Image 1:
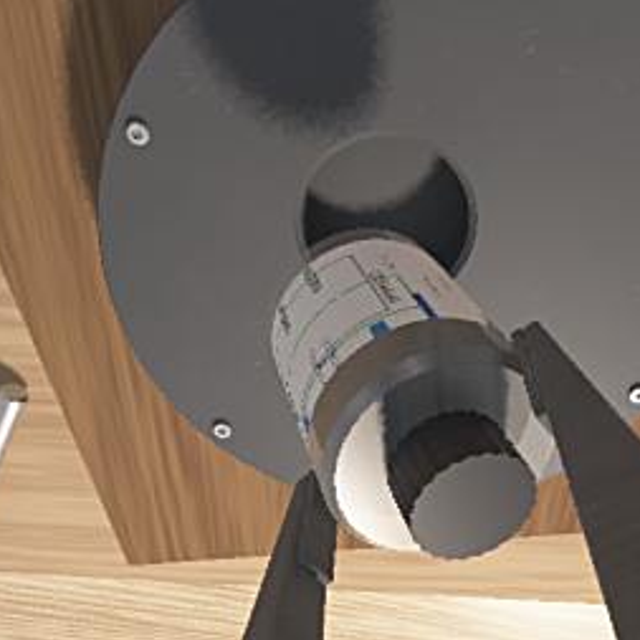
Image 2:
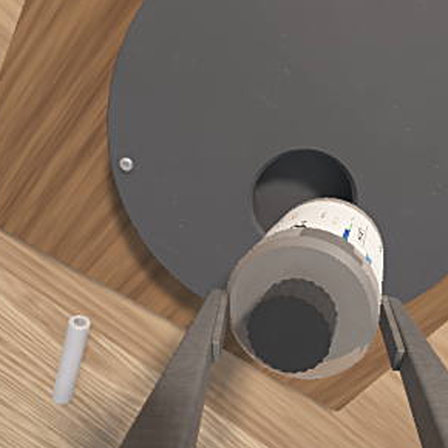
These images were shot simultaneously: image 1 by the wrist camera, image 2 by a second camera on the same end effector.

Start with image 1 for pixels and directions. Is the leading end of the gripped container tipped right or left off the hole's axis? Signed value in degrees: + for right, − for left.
-16.9
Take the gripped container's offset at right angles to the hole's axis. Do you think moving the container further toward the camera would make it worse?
No
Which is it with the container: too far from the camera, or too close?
Too far from the camera, 4.9 mm.
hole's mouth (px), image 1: (385, 225)
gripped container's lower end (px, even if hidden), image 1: (357, 315)
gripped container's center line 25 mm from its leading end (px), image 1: (389, 368)
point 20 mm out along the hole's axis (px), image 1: (385, 253)
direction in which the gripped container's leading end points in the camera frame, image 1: [-0.28, -0.53, 0.80]
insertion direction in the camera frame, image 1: [0.01, -0.56, 0.83]
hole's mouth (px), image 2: (302, 204)
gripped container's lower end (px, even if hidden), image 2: (326, 252)
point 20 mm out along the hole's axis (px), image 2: (304, 222)
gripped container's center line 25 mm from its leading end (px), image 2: (316, 274)
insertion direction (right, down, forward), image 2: [0.01, -0.56, 0.83]
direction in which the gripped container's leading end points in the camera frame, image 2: [0.23, -0.37, 0.90]
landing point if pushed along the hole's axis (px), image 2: (319, 206)
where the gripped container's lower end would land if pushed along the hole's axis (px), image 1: (363, 241)
